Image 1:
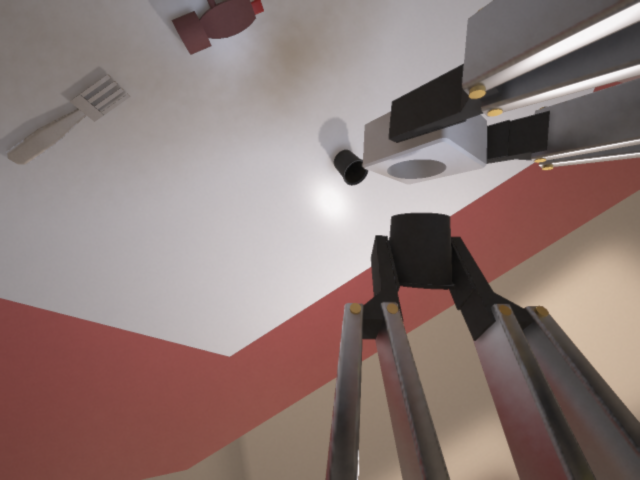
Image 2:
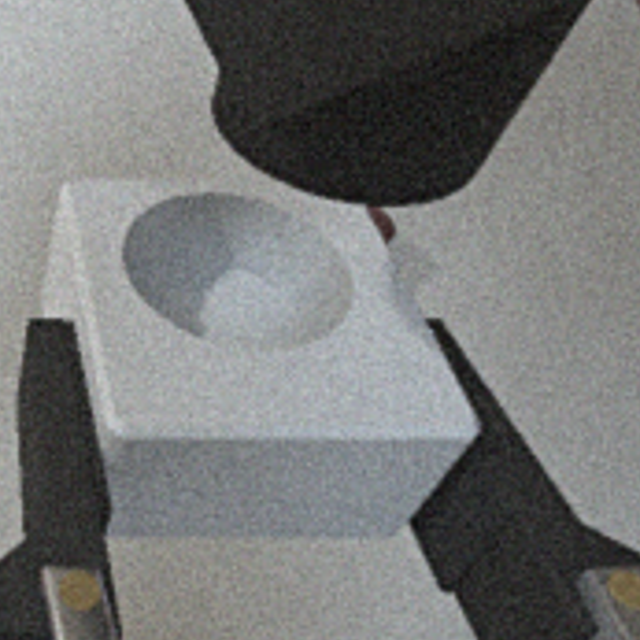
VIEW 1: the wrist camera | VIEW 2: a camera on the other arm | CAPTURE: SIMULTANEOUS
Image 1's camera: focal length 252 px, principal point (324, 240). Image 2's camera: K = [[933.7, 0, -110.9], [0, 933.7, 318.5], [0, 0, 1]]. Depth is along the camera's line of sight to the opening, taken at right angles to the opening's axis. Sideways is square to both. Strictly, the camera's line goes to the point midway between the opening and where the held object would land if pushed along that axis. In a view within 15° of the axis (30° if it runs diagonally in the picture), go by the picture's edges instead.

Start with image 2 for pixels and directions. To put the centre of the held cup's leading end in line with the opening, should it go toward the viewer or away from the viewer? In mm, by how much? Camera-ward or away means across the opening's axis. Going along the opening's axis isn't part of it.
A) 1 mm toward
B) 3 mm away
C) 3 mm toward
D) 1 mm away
B

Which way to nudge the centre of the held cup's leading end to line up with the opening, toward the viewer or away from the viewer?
Away

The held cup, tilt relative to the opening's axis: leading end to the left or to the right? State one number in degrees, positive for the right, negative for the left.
0
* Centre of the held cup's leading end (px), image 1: (419, 217)
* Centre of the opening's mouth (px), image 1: (415, 170)
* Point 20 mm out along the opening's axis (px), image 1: (414, 204)
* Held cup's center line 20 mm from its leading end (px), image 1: (418, 253)
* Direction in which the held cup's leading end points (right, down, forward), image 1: [0.06, -1.00, 0.07]
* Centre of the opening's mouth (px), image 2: (235, 265)
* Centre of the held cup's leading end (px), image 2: (342, 123)
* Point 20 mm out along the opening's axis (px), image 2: (277, 154)
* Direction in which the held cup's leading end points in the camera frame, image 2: [0.00, 0.68, 0.74]
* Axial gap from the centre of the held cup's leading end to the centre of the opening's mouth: 29 mm
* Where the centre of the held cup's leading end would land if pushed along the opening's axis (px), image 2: (269, 292)
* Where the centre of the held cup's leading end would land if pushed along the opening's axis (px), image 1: (421, 166)
